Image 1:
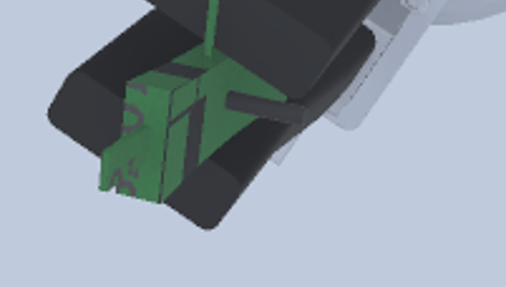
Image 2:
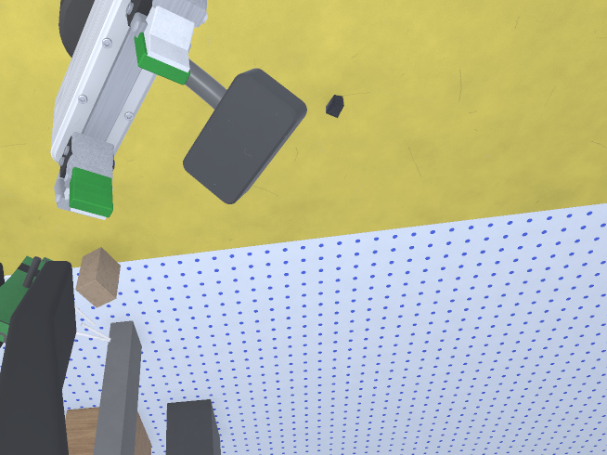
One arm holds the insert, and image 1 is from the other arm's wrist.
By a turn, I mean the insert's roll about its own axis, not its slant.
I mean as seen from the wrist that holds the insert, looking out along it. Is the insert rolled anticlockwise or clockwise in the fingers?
clockwise
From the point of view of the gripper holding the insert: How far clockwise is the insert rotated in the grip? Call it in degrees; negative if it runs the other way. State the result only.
25
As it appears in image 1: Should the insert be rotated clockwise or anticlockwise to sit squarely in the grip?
clockwise
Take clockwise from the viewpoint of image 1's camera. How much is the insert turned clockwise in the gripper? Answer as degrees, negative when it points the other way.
-25
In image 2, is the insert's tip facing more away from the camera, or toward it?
away
